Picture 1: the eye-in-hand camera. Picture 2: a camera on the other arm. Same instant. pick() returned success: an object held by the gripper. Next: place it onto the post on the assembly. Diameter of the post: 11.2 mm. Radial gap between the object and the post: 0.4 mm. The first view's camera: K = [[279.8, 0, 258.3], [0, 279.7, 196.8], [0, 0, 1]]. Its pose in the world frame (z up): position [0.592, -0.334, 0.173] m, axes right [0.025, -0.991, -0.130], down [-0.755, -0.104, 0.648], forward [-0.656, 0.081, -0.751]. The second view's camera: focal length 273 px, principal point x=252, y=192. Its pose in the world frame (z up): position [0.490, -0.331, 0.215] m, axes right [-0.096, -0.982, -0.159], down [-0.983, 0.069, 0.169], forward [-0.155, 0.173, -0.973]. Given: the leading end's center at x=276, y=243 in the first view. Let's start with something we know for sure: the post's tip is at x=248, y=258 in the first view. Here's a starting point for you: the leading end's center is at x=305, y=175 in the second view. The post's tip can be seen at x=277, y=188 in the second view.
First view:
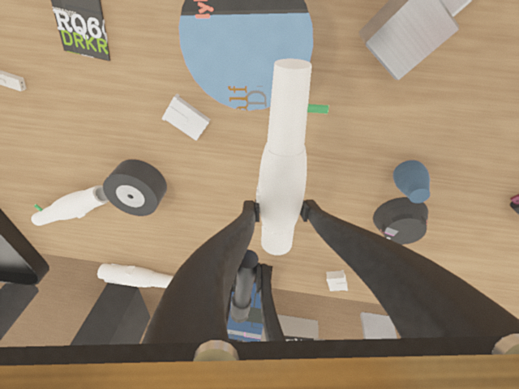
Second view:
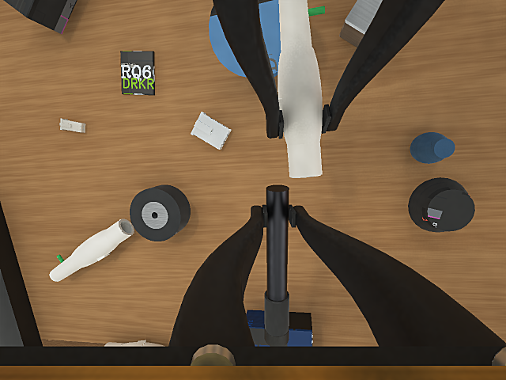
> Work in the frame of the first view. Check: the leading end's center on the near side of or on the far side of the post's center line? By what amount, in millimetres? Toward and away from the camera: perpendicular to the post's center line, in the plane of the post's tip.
far side, 11.2 mm

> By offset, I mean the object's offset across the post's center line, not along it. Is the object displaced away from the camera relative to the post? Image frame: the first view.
Yes

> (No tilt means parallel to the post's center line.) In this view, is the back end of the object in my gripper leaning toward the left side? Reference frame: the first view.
Yes

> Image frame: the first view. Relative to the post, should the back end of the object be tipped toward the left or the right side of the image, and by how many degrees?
Toward the right side, 7 degrees

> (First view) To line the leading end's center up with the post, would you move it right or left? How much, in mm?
left, 12.9 mm

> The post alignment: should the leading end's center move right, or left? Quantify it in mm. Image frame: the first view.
left, 12.9 mm

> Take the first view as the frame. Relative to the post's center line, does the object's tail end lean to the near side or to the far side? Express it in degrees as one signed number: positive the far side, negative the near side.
10
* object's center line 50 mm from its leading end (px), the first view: x=283, y=166
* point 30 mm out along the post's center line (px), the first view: x=252, y=228
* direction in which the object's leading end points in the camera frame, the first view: [-0.02, 0.76, 0.64]
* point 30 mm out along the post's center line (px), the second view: x=278, y=124
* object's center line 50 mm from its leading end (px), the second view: x=298, y=73
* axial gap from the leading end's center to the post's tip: 3.6 mm
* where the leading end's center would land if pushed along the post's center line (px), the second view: x=305, y=182
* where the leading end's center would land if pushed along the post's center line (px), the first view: x=275, y=246

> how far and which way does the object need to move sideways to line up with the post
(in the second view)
13.7 mm left
